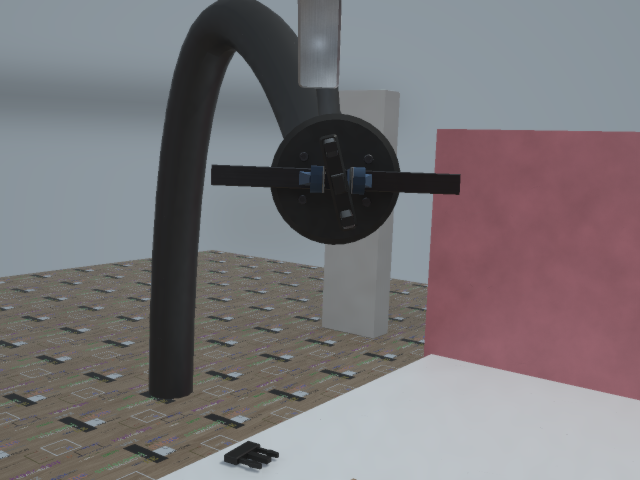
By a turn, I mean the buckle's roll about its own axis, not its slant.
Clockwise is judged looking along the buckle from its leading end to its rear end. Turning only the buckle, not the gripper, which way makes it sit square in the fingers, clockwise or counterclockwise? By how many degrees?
clockwise, 15 degrees

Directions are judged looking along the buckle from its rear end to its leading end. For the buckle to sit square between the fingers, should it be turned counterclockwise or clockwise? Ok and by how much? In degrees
counterclockwise, 15 degrees
